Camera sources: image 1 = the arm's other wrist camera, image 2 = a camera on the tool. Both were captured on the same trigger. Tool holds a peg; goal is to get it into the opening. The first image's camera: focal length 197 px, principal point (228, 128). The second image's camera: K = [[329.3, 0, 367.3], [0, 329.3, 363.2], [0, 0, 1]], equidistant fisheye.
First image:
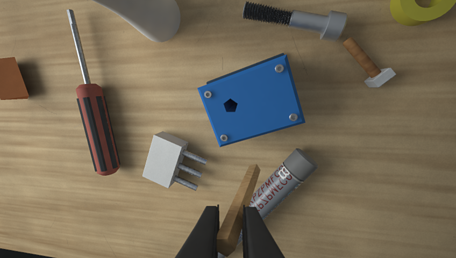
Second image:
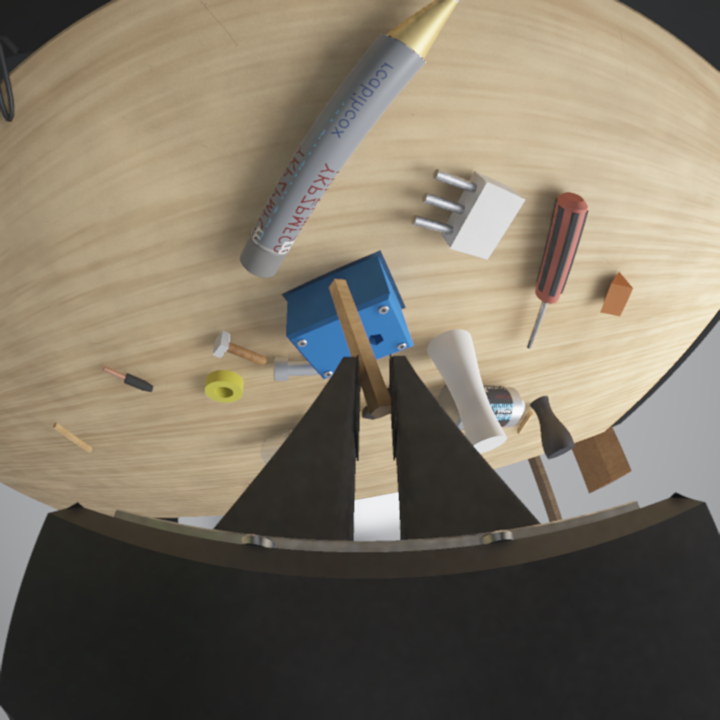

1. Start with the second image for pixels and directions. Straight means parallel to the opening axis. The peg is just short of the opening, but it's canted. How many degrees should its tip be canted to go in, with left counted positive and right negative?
-7°

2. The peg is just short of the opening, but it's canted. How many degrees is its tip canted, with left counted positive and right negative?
+7°

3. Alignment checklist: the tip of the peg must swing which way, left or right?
right

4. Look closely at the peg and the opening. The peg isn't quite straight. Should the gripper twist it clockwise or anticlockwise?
anticlockwise

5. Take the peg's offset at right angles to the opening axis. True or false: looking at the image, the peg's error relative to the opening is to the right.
False

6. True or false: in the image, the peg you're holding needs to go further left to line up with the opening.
False

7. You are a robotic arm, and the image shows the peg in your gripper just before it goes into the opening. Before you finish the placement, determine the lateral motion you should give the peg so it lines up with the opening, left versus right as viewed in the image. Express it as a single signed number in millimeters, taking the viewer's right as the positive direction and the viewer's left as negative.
+11.3 mm

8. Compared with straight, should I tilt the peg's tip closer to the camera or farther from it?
Farther from the camera.

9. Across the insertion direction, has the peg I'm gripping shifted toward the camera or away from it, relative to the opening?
It has shifted toward the camera.
